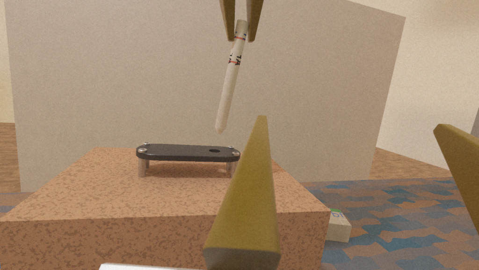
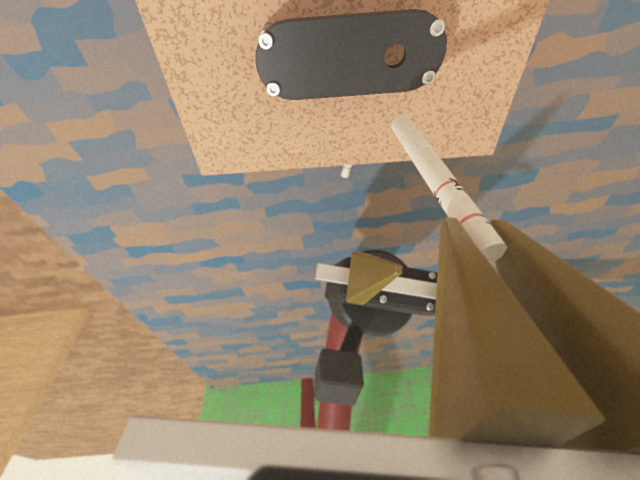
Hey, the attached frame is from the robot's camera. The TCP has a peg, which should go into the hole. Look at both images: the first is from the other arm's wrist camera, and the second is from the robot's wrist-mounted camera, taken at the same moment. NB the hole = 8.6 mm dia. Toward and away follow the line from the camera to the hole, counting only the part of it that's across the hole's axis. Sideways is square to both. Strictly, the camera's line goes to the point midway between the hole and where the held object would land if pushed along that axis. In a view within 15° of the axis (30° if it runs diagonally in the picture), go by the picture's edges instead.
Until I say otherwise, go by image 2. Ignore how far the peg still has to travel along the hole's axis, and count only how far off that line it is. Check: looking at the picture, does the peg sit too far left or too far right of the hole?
Too far left

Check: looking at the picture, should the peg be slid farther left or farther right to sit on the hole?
Farther right

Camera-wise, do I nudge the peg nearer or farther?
nearer

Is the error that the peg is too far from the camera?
Yes
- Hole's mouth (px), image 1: [214, 150]
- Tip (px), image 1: [218, 133]
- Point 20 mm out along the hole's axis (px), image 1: [217, 124]
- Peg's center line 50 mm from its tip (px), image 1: [235, 56]
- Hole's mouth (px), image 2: [395, 56]
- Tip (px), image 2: [397, 118]
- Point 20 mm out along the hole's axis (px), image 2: [407, 73]
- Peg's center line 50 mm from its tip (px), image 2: [453, 199]
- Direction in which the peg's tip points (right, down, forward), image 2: [-0.16, -0.72, 0.68]
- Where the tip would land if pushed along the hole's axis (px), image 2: [388, 101]
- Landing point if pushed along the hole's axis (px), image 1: [216, 158]

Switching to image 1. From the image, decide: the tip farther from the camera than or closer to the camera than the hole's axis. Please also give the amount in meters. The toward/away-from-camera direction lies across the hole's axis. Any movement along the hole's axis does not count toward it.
Closer, 0.0172 m

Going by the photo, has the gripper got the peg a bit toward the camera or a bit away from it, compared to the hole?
A bit toward the camera, 17.2 mm.
